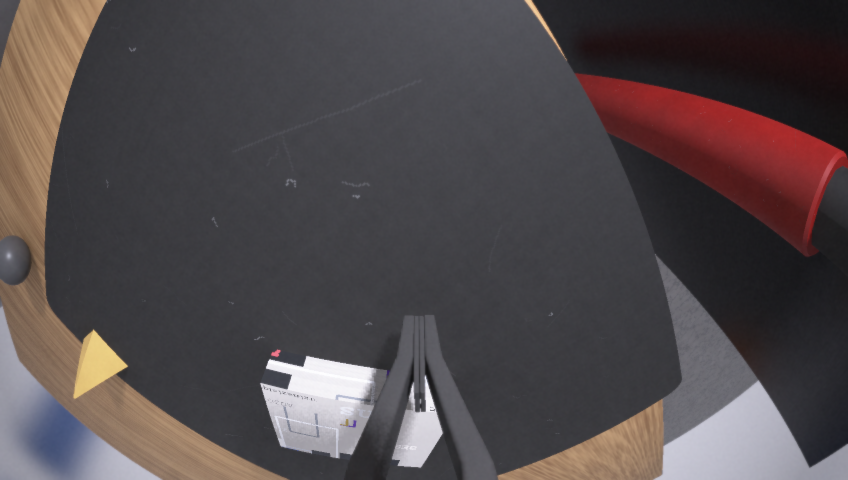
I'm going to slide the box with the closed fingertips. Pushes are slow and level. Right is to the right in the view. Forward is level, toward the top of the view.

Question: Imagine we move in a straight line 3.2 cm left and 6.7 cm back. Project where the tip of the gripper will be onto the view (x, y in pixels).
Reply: [365, 405]

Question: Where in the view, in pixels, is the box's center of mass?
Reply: [354, 420]

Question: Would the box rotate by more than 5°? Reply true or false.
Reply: false

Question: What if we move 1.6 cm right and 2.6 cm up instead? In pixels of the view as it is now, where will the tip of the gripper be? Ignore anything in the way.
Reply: [461, 375]

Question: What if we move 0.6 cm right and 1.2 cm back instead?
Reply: [433, 344]
